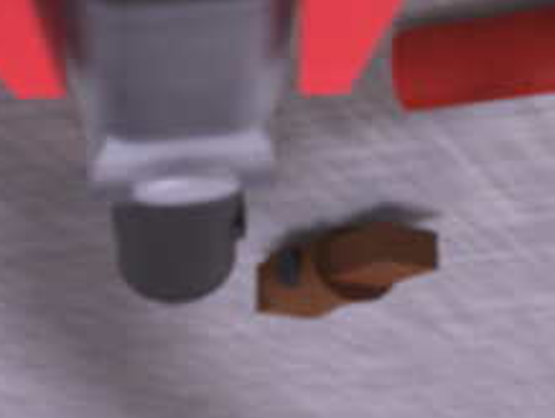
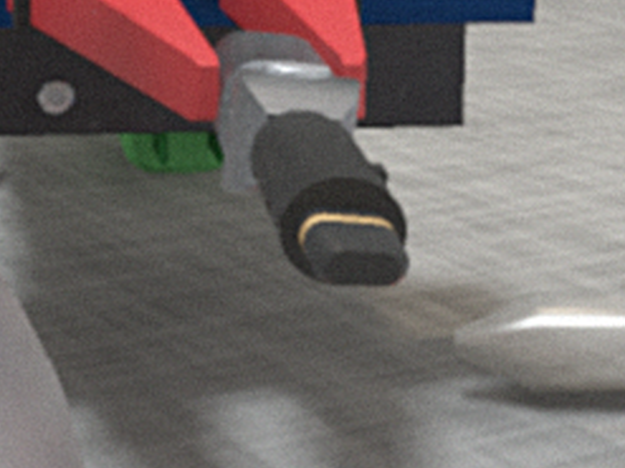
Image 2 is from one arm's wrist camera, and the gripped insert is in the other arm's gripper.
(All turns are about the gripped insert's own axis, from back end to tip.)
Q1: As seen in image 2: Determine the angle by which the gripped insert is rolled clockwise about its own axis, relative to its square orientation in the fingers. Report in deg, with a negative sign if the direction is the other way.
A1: 6
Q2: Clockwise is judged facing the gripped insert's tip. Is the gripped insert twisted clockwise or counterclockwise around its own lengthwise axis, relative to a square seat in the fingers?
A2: clockwise
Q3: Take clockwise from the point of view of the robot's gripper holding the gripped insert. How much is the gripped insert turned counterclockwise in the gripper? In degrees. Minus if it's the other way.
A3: 6
